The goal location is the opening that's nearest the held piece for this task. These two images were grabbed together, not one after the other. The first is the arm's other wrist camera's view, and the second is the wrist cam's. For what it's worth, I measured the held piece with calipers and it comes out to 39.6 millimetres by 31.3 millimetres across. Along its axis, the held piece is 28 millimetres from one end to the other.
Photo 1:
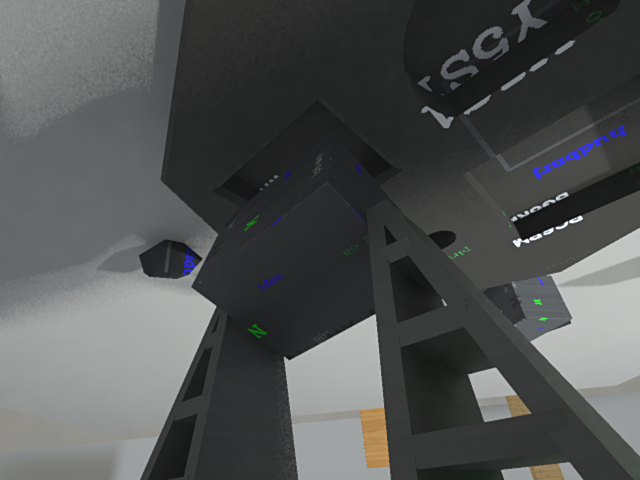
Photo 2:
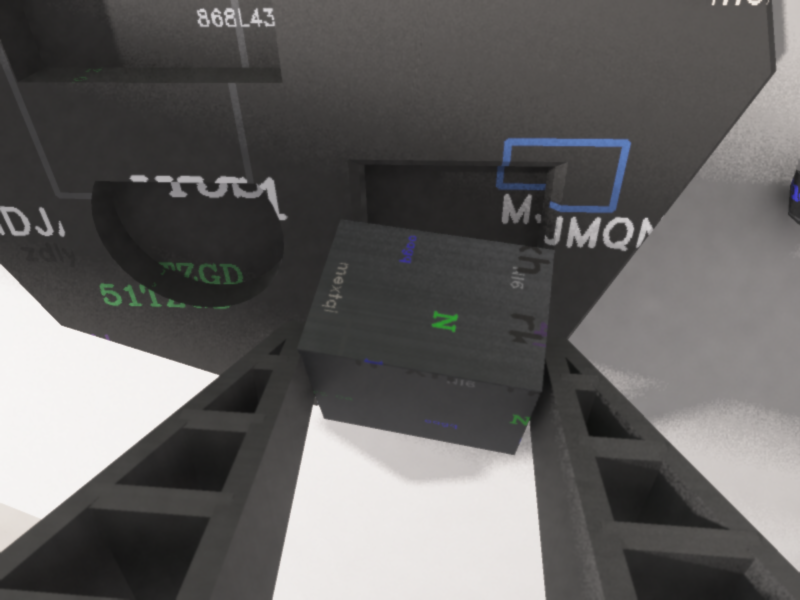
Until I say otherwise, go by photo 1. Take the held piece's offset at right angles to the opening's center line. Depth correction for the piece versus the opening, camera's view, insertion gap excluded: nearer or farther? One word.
farther
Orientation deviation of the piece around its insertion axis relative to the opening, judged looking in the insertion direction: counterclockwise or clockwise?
clockwise
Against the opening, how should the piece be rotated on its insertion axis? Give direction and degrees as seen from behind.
Anticlockwise 2.2°
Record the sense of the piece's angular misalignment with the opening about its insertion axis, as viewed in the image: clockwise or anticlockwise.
clockwise
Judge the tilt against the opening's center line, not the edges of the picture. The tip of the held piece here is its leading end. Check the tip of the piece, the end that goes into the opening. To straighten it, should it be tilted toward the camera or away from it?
Toward the camera
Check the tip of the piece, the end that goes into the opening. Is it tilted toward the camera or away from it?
Away from it
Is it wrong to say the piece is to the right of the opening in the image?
No
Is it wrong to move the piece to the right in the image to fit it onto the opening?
Yes
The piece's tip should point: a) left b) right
a
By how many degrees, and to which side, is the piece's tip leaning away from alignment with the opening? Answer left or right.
6.8 degrees, right
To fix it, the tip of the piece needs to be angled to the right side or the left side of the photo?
It needs to be angled to the left side.
